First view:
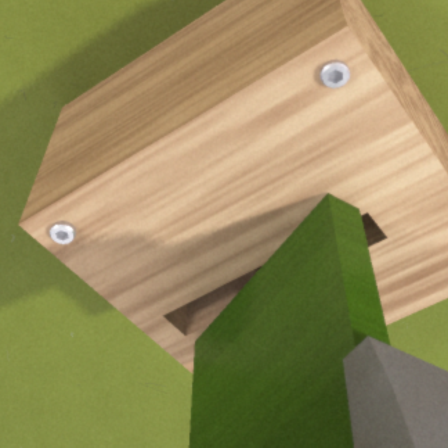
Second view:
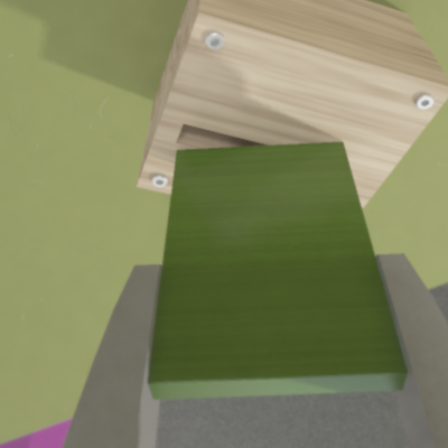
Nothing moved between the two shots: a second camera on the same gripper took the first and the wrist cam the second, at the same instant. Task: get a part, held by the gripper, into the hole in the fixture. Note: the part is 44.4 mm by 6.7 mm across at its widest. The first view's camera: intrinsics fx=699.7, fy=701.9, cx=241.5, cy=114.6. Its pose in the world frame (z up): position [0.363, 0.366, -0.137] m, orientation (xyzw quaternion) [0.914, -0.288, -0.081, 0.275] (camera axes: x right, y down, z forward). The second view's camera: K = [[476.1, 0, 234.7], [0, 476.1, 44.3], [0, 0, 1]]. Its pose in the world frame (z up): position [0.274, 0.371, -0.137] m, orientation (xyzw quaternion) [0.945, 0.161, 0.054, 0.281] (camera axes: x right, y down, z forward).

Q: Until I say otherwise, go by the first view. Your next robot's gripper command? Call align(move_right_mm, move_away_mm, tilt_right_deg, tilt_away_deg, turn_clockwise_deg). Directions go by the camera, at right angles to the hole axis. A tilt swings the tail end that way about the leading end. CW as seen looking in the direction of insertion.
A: align(-0.1, 0.0, 0, 0, 23)
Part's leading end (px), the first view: x=271, y=279
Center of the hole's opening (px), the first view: x=270, y=278
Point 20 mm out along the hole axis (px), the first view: x=276, y=371
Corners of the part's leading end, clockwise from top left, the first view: x=327, y=191, x=359, y=207, x=223, y=352, x=194, y=340
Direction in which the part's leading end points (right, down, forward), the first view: [-0.01, -0.55, 0.84]
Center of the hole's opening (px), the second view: x=259, y=153
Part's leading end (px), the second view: x=259, y=153
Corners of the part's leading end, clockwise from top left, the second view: x=176, y=149, x=343, y=140, x=341, y=158, x=179, y=166
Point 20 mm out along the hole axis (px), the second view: x=264, y=216
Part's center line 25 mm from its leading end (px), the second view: x=265, y=235
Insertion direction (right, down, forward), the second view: [-0.01, -0.55, 0.84]
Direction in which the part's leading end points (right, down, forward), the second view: [-0.01, -0.55, 0.84]
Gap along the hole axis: 0 mm
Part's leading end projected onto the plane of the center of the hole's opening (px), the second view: x=259, y=153
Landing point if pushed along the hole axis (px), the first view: x=271, y=278
